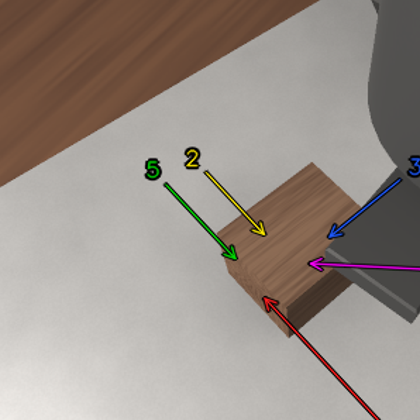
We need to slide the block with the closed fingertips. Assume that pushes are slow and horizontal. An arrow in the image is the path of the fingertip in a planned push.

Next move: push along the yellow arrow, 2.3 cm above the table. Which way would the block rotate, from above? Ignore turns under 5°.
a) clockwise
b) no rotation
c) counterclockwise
c
